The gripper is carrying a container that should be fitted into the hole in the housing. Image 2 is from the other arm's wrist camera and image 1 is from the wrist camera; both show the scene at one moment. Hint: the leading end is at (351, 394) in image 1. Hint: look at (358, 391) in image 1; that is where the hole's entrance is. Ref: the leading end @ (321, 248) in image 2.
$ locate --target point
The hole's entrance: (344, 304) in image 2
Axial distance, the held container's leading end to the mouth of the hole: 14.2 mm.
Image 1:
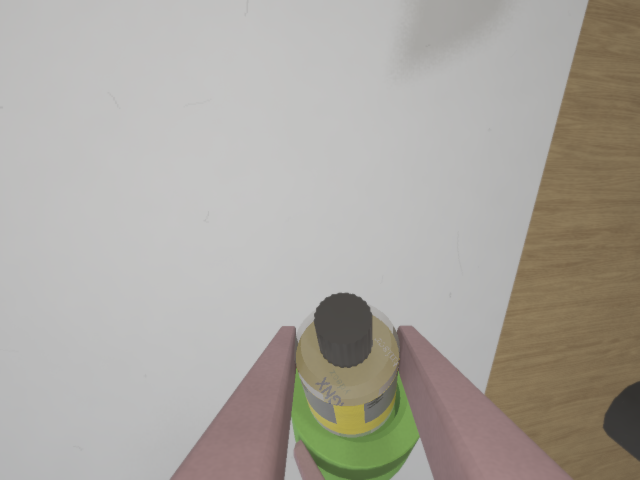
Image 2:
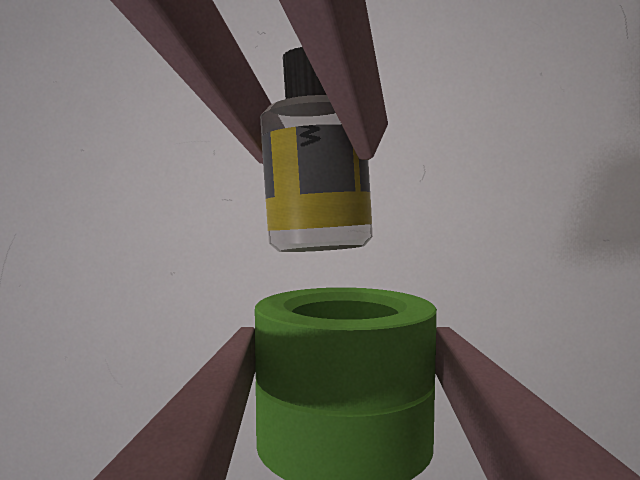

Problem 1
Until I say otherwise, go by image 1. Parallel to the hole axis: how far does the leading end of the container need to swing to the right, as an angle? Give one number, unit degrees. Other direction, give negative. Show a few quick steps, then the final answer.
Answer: Leading end at (351, 394)
30 mm back along its center line: (346, 349)
If it were straight, that would be at (357, 350)
The difference has a component of 10.9 px to the left
At about 4.27 px/mm, that's 10.9 / 4.27 = 2.6 mm
Its tail end leans asin(2.6 / 30) = 5° that way, so its leading end points to the right
Answer: -5
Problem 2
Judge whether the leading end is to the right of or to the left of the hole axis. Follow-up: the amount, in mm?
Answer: Left, 2.1 mm
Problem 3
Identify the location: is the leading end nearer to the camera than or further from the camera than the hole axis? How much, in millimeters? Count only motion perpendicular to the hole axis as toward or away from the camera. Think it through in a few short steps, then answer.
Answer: Image 1: leading end at (351, 394), hole at (358, 391)
Image 2: leading end at (321, 248), hole at (344, 304)
Let g be the gap along the axis, d the offset away from image 1's camera, and s the offset to the right in image 1
s ≈ -2.1 mm
In image 1 it looks -1.1 mm out along the axis: 0.34 g + 0.94 d + 0.02 s = -1.1
In image 2 it looks 13.1 mm out along the axis: 0.98 g + 0.17 d - 0.15 s = 13.1
Solving: g = 14.1 mm, d = -6.2 mm
Answer: Nearer, 6.2 mm
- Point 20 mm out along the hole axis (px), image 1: (363, 367)
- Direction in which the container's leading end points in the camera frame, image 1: [0.09, 0.60, 0.79]
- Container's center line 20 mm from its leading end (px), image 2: (315, 164)
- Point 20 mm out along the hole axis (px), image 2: (345, 223)
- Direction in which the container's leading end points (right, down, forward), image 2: [0.06, 1.00, 0.04]
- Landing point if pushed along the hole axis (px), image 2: (321, 306)
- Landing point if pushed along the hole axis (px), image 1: (349, 410)
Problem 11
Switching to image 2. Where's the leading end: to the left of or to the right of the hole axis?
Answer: Left
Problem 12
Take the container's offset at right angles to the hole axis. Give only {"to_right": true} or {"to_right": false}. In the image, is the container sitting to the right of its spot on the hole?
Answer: {"to_right": false}
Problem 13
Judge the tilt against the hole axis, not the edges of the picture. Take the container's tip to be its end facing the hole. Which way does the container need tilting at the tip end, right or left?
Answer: Left
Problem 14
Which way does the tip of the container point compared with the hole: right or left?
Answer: Right
